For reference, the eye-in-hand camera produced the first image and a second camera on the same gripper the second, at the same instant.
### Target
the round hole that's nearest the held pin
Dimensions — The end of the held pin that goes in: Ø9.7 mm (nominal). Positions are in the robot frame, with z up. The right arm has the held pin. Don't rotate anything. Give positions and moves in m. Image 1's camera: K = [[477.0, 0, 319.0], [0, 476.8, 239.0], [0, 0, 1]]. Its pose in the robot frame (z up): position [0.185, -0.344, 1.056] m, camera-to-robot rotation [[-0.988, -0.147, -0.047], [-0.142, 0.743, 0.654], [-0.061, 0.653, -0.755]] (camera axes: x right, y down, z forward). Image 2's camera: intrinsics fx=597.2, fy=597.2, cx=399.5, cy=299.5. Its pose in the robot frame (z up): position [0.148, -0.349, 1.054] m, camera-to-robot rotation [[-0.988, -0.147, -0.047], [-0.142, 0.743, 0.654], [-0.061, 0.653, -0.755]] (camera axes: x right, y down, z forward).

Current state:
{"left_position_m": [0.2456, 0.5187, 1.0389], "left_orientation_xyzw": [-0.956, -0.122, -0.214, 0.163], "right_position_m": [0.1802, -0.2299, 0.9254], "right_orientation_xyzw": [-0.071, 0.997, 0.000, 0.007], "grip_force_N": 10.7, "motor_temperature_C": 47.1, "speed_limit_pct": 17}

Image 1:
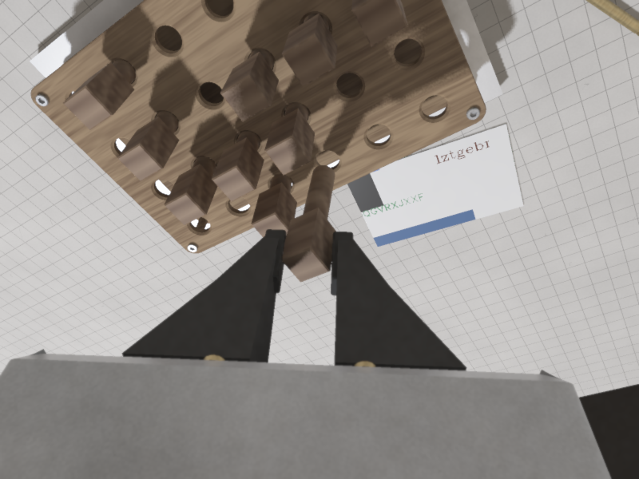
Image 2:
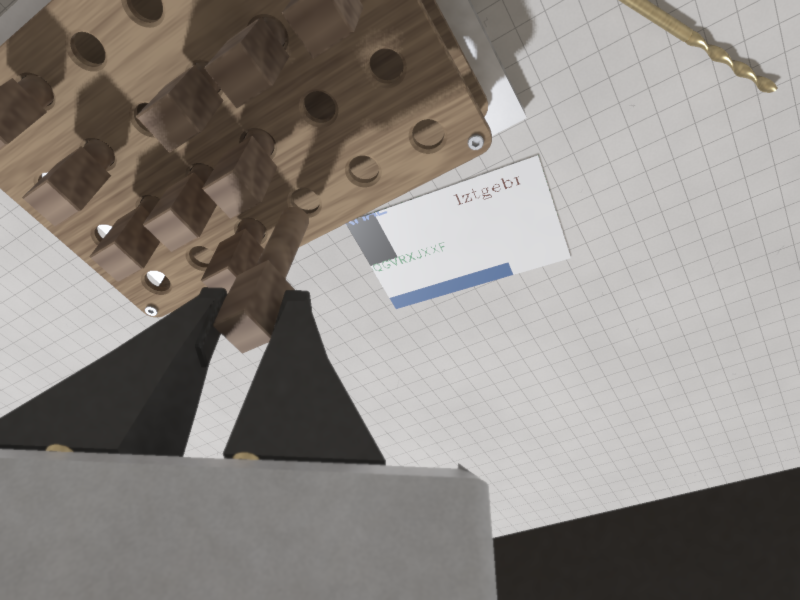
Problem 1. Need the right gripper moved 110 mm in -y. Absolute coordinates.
[0.1802, -0.3399, 0.9254]
